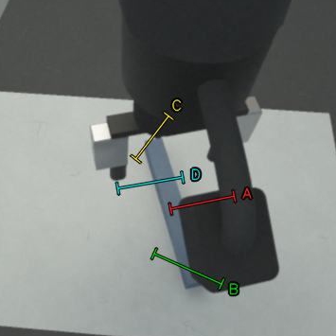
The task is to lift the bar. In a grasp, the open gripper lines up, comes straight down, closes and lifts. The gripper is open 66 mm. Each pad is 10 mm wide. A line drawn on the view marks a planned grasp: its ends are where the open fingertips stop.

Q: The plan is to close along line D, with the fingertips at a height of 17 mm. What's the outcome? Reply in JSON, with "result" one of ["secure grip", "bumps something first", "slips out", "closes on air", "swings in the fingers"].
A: {"result": "slips out"}
